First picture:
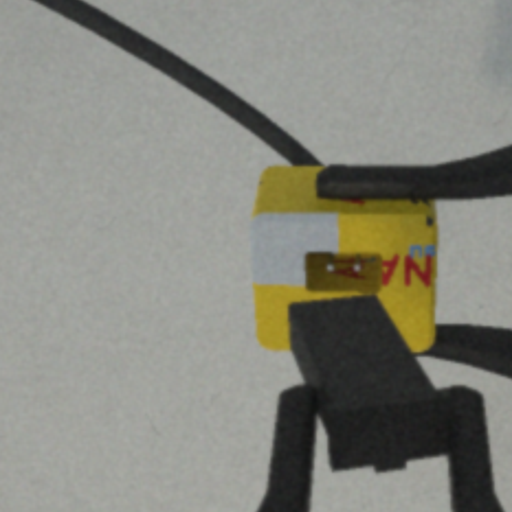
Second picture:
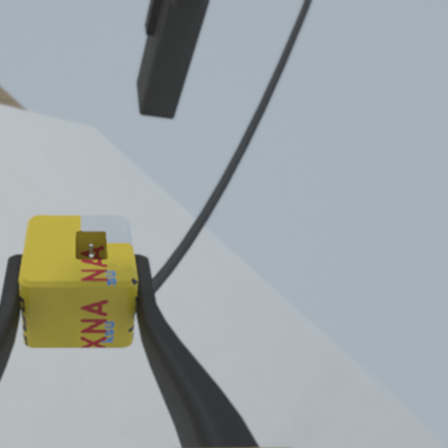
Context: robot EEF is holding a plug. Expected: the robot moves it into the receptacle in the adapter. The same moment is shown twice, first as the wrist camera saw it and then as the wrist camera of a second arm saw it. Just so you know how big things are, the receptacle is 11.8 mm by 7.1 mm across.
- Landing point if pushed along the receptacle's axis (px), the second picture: (142, 244)
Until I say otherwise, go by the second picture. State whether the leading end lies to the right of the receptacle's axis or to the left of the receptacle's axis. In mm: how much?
Right, 11.5 mm
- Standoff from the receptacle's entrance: 32.8 mm
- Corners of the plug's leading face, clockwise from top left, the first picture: (286, 301), (377, 292), (378, 340), (289, 350)
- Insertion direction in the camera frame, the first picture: [-0.03, -0.58, 0.82]
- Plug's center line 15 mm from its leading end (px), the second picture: (174, 24)
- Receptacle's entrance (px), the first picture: (343, 272)
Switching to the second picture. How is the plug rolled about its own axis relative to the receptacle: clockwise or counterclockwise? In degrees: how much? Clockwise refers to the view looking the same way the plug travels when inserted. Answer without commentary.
0°
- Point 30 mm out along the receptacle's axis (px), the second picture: (93, 114)
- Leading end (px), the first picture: (333, 321)
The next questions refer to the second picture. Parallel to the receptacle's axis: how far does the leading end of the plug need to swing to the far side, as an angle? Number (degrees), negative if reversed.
-14
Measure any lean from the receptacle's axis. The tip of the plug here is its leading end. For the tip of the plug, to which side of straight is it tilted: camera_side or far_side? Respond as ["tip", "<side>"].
["tip", "far_side"]
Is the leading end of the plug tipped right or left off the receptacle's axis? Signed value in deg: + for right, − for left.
-8
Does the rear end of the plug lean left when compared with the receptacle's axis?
No
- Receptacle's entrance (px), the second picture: (91, 244)
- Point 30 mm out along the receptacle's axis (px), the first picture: (336, 384)
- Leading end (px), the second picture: (154, 100)
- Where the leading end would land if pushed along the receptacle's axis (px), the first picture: (341, 204)
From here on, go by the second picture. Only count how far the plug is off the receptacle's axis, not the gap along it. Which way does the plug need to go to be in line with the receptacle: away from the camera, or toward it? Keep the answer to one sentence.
It needs to go toward the camera.
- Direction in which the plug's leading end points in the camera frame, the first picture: [-0.28, -0.46, 0.85]
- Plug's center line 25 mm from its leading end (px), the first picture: (382, 416)
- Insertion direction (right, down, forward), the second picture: [-0.02, 0.82, 0.57]
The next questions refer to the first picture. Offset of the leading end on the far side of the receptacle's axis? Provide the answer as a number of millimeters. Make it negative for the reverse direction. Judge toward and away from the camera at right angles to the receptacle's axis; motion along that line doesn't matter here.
-11.6
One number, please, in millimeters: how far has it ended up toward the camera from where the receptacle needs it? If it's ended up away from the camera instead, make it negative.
+11.6 mm
